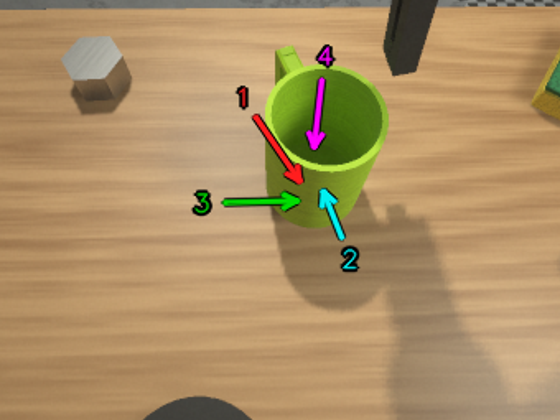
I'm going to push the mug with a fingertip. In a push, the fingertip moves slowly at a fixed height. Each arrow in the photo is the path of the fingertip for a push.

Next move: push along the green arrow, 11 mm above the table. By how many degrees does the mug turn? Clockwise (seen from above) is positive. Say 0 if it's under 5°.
-18
